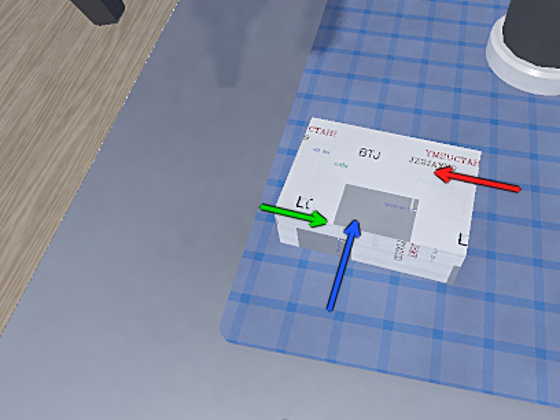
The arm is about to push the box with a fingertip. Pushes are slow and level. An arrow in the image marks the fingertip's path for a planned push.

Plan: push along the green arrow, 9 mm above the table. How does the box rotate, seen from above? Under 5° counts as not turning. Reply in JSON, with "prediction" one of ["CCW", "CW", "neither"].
{"prediction": "CCW"}
